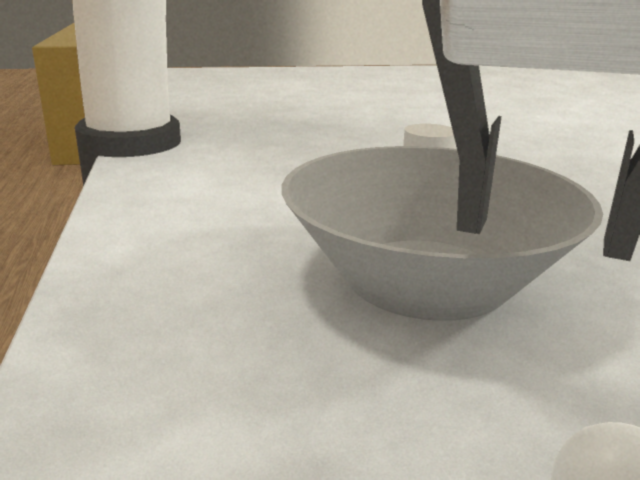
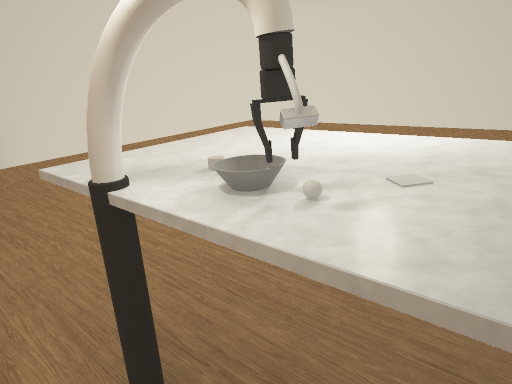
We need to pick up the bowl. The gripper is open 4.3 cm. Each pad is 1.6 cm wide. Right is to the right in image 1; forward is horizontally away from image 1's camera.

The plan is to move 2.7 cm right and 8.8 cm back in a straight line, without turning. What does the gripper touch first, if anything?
Nothing
